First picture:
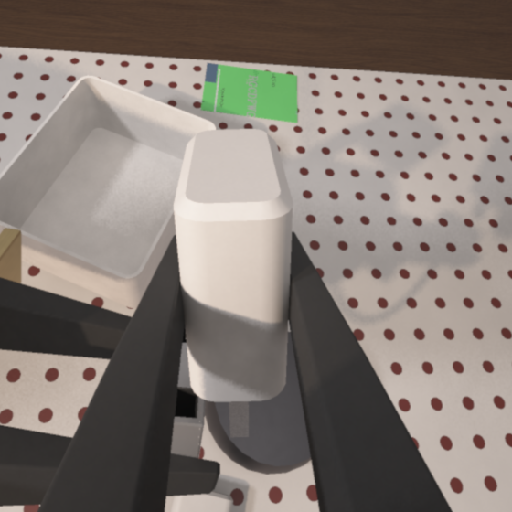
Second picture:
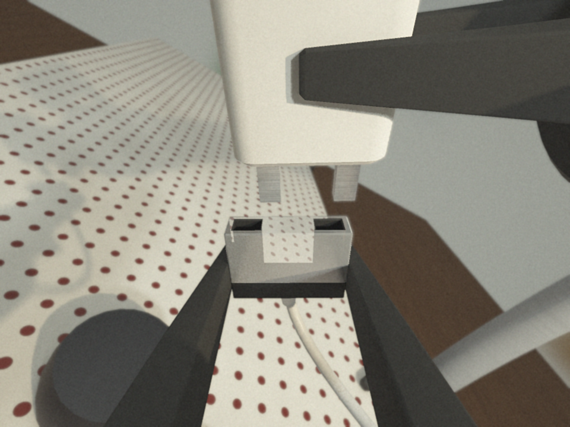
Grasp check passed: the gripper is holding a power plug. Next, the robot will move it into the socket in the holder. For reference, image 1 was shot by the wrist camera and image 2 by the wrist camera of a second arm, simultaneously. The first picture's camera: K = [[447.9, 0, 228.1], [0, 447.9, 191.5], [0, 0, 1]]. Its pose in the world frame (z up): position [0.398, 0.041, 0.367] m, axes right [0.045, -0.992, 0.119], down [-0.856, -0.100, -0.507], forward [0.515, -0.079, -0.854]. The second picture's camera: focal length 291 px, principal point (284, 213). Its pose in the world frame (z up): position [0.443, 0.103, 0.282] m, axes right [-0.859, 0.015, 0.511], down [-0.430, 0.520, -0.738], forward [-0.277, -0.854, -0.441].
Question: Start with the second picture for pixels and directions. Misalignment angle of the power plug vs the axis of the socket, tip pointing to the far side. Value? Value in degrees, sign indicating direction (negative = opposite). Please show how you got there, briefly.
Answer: If it were straight, the power plug would be seen about 62° from end-on
It's seen about 53° from end-on
Its back end leans 62 - 53 = 9° to the near side, so its tip points to the far side
So: 9
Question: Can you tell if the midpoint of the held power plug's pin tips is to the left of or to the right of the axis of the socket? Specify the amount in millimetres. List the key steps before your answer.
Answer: Tip at (306, 198), socket at (288, 224)
Gap along the axis ≈ 1.1 mm
Pushed straight in, it lands at (306, 201)
Its miss has a component of 18.4 px right
Scale that way ≈ 3.48 px/mm
Offset = 18.4 / 3.48 = 5.3 mm
So: 5.3 mm right
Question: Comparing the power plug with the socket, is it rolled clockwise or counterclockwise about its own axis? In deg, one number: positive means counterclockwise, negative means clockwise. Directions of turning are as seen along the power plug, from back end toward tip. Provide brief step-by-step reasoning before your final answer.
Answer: Across its tip, its midline runs from (260, 199) to (353, 197)
Matched to the socket, that would run from (260, 199) to (353, 197)
So it's rolled about 0°
So: 0
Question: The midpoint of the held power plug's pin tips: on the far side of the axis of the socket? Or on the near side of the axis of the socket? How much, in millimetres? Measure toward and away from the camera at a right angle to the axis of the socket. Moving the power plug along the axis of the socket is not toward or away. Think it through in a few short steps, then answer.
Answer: The second picture: tip at (306, 198), socket at (288, 224)
The first picture: tip at (238, 384), socket at (189, 364)
Let g be the gap along the axis, d the offset away from the second picture's camera, and s the offset to the right in the second picture
s ≈ 5.3 mm
In the second picture it looks 7.7 mm out along the axis: 0.83 g + 0.55 d - 0.02 s = 7.7
In the first picture it looks 12.5 mm across the axis (right is positive): 1.0 d - 0.02 s = 12.5
Solving: g = 1.1 mm, d = 12.6 mm
So: 12.6 mm to the far side
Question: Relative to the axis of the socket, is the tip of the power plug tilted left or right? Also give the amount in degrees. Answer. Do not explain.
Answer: 1° right
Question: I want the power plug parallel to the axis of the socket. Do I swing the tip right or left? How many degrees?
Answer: 1° left
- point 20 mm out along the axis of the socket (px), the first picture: (196, 304)
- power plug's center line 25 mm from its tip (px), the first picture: (235, 305)
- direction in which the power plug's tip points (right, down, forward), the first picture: [0.03, 0.89, 0.45]
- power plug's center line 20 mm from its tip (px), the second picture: (308, 137)
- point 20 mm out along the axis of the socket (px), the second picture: (287, 153)
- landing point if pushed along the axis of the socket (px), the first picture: (237, 387)
